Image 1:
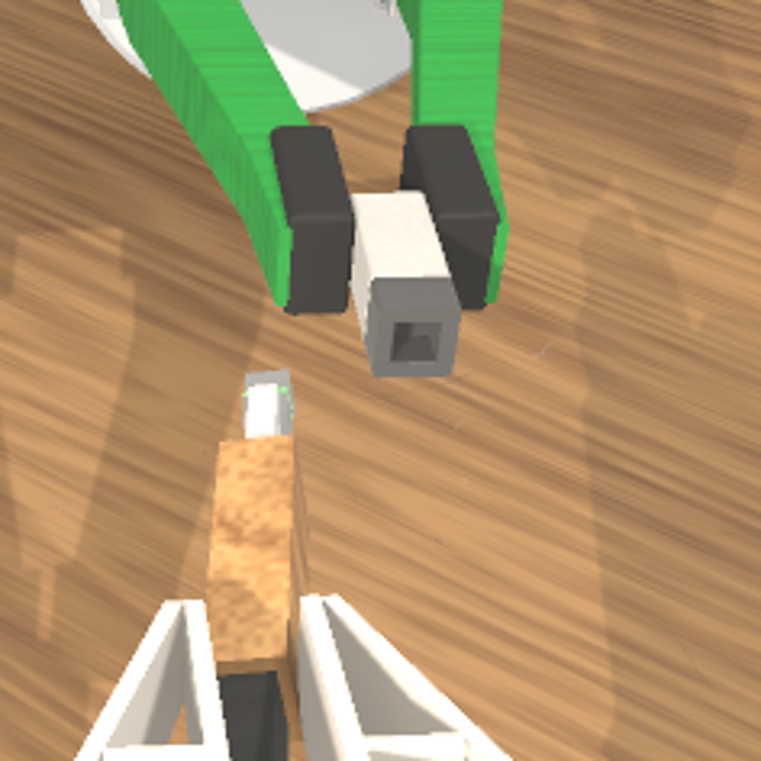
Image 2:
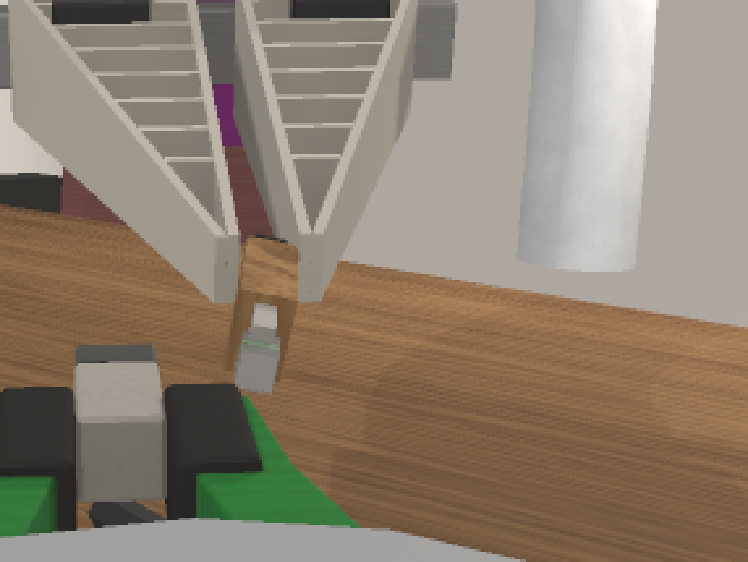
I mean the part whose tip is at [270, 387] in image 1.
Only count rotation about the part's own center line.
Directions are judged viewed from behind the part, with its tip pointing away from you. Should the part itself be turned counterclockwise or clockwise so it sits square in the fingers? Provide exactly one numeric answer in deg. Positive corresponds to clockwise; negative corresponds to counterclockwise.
12

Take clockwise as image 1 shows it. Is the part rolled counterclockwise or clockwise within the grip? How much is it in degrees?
12 deg counterclockwise

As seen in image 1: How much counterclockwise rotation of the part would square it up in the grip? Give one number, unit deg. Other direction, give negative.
-12

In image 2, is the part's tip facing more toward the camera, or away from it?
Toward
